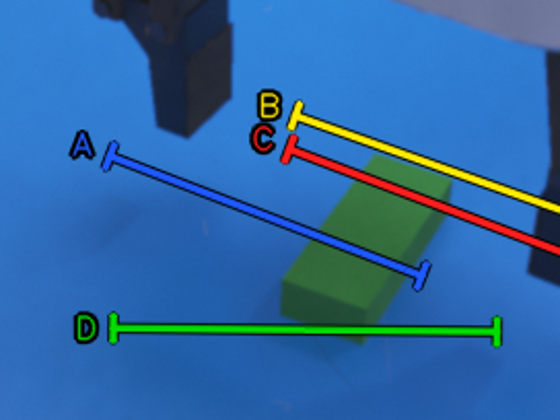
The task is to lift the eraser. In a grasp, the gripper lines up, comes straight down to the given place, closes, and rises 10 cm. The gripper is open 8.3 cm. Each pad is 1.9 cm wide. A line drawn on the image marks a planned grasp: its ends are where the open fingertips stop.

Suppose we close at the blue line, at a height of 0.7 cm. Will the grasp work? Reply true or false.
true
